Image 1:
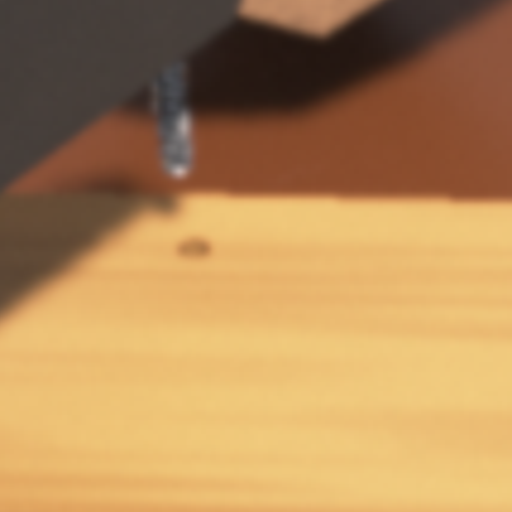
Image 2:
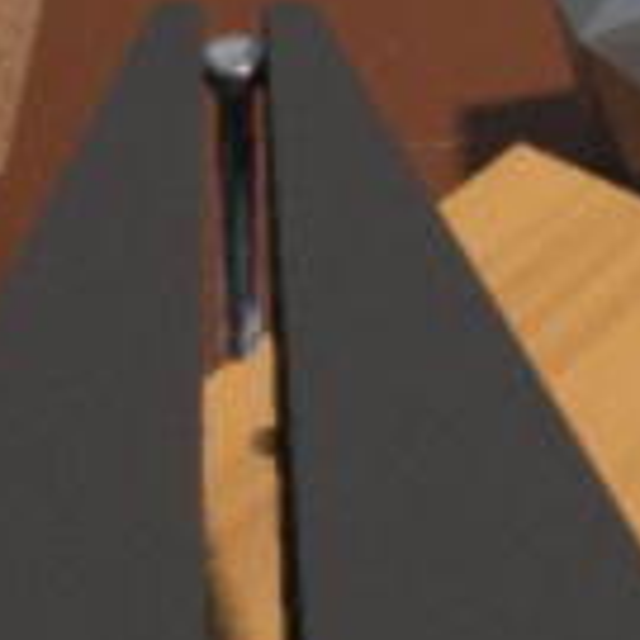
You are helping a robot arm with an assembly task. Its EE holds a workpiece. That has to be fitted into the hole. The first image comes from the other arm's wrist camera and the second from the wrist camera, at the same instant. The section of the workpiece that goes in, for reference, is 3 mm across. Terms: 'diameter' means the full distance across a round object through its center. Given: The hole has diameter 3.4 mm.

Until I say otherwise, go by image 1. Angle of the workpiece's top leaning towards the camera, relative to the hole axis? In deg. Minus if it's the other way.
0
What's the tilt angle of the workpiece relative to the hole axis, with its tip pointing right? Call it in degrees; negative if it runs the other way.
+2
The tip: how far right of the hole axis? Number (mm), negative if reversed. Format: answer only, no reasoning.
-1
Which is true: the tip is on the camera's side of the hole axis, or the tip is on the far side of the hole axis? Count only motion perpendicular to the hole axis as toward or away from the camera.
Far side
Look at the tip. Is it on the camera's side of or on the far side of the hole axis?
Far side
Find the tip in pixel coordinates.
(177, 166)
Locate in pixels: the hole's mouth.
(194, 248)
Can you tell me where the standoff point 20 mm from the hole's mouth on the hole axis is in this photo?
(185, 75)
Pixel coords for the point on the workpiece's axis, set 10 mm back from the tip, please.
(168, 78)
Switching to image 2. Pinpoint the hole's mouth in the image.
(270, 441)
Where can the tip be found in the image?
(239, 350)
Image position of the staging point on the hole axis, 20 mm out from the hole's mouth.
(272, 223)
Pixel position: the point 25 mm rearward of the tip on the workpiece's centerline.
(234, 72)
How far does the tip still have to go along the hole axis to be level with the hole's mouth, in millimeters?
8 mm
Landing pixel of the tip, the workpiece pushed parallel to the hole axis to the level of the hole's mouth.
(239, 440)
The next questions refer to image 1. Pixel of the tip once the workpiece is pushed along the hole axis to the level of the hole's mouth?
(181, 235)
